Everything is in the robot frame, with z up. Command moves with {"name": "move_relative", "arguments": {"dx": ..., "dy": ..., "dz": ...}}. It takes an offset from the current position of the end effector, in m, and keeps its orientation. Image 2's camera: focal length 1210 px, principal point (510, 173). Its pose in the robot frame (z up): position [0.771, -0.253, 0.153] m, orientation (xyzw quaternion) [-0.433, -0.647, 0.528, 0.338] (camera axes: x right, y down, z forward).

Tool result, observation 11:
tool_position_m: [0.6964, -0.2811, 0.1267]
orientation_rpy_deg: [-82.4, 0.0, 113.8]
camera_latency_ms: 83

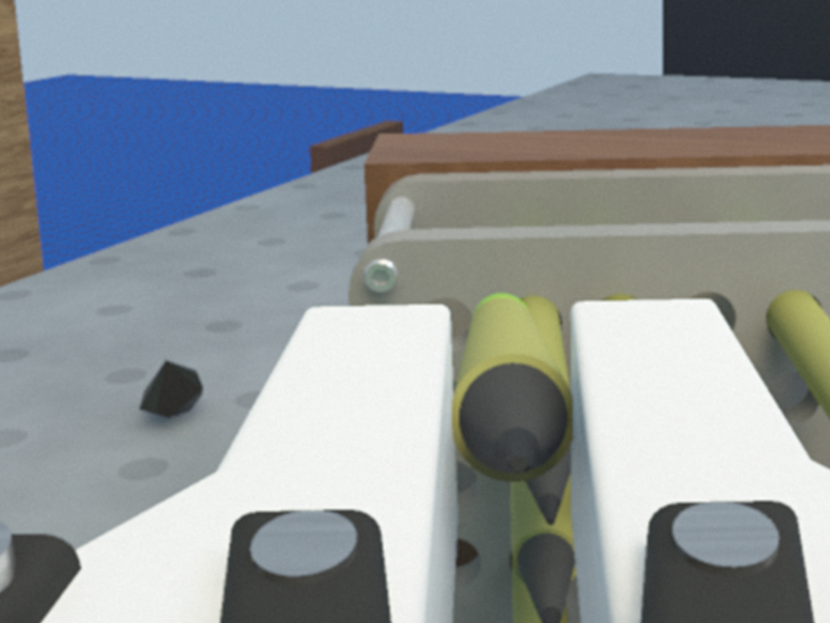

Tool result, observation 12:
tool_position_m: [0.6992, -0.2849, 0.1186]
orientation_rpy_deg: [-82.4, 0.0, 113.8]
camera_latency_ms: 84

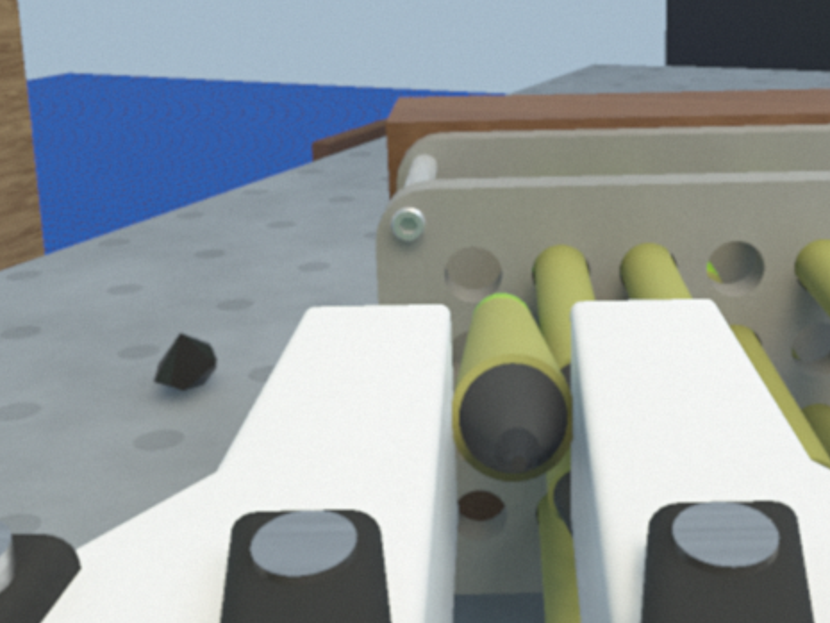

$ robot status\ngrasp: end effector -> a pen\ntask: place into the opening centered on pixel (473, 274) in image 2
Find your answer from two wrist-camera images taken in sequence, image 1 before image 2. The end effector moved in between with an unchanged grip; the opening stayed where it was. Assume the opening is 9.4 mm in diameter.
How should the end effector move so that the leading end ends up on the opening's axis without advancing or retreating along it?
{"name": "move_relative", "arguments": {"dx": 0.0018, "dy": -0.0041, "dz": 0.0002}}
